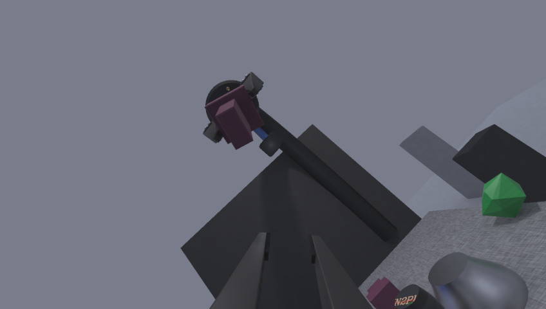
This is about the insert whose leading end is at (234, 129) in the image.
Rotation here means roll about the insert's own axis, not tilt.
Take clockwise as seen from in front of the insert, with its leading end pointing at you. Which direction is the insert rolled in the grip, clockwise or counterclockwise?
clockwise
